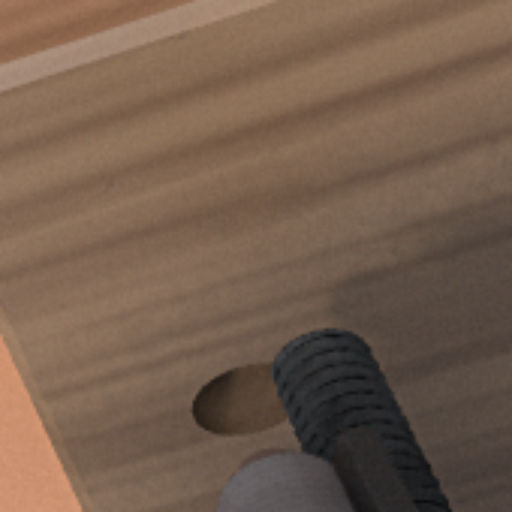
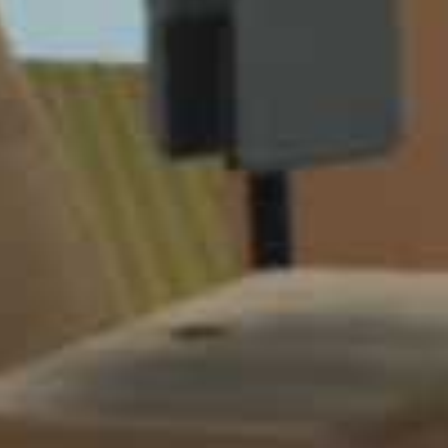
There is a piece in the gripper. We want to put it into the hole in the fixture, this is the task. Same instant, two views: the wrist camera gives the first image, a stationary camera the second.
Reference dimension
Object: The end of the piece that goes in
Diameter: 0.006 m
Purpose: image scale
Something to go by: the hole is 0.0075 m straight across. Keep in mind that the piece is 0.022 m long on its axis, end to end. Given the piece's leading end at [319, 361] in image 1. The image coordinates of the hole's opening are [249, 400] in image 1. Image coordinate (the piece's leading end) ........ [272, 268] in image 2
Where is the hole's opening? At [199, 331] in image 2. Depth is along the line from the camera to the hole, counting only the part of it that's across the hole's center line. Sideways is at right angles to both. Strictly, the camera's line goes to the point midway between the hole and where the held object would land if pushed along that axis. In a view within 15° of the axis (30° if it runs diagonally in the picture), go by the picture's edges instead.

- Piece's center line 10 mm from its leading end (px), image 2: [268, 191]
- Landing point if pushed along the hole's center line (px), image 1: [283, 280]
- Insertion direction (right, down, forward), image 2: [0.06, 0.99, 0.14]
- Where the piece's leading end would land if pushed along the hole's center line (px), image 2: [276, 312]
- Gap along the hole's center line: 6 mm
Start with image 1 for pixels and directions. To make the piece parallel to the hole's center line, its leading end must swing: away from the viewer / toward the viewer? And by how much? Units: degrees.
3 deg toward
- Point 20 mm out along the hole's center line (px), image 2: [185, 176]
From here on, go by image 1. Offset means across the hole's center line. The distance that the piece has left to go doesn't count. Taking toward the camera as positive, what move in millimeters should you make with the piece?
-11 mm
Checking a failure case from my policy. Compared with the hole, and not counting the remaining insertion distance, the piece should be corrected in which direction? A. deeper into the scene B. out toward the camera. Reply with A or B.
A
